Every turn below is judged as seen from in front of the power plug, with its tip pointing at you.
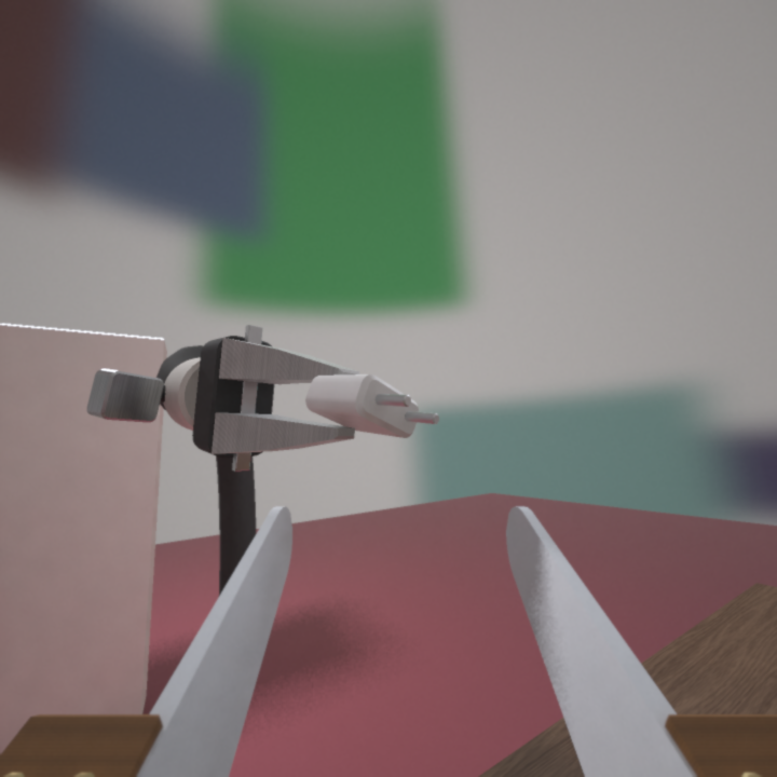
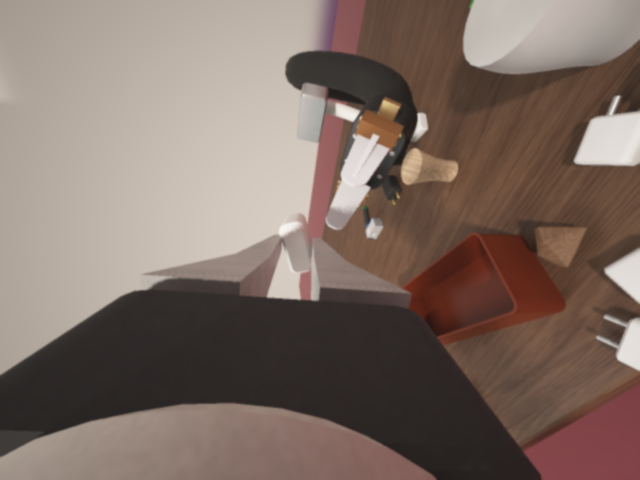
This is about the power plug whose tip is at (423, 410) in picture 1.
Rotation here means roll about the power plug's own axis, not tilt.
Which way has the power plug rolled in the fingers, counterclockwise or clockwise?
clockwise
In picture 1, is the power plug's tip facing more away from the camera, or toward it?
toward
